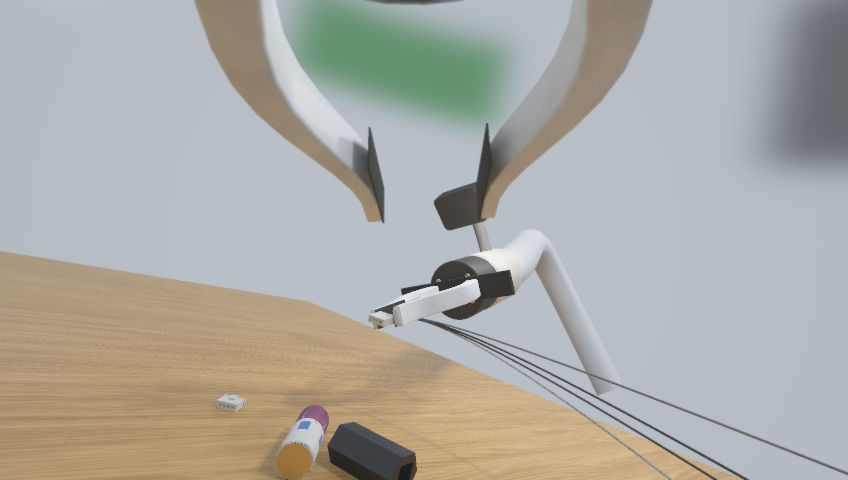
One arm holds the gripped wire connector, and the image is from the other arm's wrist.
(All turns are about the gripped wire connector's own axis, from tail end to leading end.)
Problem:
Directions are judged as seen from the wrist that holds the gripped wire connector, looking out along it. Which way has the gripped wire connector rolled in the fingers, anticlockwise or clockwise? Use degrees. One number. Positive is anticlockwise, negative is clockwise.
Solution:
22

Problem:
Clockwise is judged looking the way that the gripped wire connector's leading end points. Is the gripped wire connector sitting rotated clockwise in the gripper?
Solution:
No

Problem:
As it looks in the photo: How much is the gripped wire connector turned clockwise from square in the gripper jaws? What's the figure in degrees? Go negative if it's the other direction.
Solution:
22

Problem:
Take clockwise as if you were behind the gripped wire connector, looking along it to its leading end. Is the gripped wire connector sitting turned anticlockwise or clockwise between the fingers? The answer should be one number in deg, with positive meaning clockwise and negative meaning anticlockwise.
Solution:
-22
